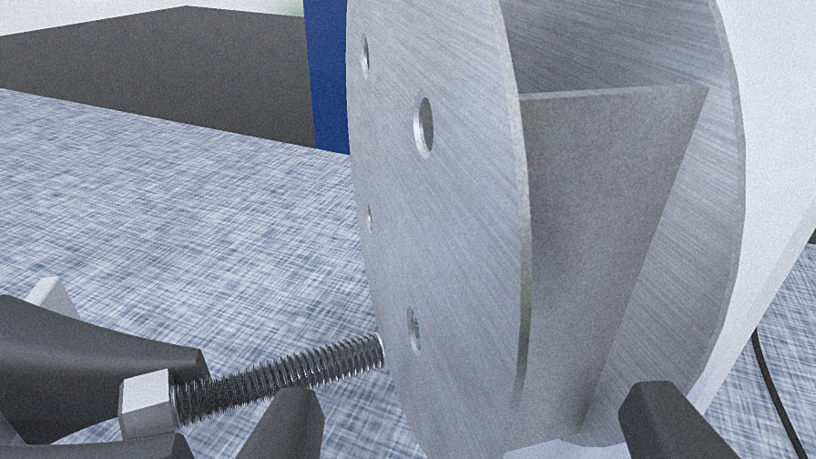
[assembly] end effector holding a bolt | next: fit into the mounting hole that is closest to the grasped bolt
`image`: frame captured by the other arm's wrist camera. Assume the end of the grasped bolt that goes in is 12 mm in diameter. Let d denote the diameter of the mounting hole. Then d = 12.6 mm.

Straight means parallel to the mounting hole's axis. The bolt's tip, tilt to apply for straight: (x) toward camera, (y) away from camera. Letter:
x
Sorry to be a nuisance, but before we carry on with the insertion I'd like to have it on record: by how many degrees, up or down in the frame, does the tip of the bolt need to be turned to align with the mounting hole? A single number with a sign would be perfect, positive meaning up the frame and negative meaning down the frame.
-5°
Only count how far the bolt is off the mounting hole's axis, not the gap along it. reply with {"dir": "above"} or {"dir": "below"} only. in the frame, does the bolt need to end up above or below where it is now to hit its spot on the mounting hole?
{"dir": "above"}
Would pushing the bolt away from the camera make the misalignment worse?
Yes
